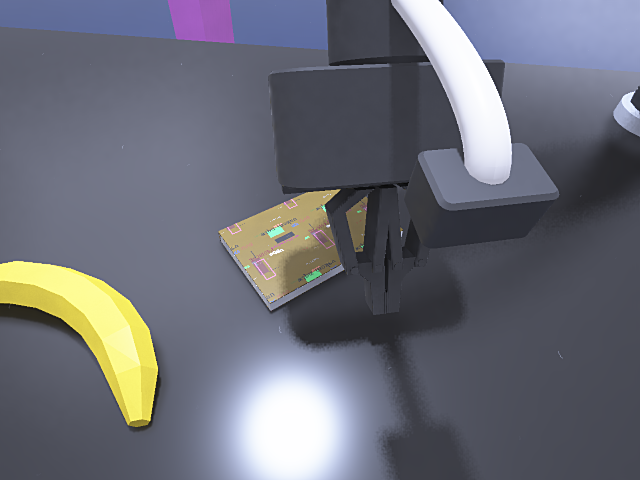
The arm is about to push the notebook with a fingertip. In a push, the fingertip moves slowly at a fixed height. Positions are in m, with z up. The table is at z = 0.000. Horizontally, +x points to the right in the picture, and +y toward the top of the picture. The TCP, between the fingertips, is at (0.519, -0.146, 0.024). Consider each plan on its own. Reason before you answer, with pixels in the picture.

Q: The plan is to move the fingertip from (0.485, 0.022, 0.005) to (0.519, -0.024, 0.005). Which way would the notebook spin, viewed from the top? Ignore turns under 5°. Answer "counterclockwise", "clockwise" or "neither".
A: Center of mass: (311, 235)
Path: (326, 168) to (363, 202)
Looking along the push, its line passes 0.062 m left of the center of mass.
Pushing on the left turns it clockwise.
Answer: clockwise

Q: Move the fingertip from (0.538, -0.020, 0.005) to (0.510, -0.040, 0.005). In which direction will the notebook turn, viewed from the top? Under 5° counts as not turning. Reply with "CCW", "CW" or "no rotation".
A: Center of mass: (311, 235)
Path: (384, 199) to (355, 214)
The line of the push goes through the center of mass.
That leaves almost no lever to turn it.
Answer: no rotation

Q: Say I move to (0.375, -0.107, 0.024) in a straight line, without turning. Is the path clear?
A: Path of the gripper's tip: (381, 306) to (175, 255)
Height above the table: 0.024 m to 0.024 m
Nothing is in the way.
Answer: Yes.

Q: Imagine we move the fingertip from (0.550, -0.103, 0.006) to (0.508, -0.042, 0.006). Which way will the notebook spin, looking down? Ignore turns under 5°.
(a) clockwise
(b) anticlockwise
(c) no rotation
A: Center of mass: (311, 235)
Path: (411, 271) to (352, 214)
Looking along the push, its line passes 0.043 m right of the center of mass.
Pushing on the right turns it counterclockwise.
Answer: b

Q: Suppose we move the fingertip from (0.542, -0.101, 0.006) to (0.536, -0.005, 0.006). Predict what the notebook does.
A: Center of mass: (311, 235)
Path: (401, 269) to (381, 188)
Looking along the push, its line passes 0.067 m right of the center of mass.
Pushing on the right turns it counterclockwise.
Answer: It slides, and turns counterclockwise by about 30° (seen from above).
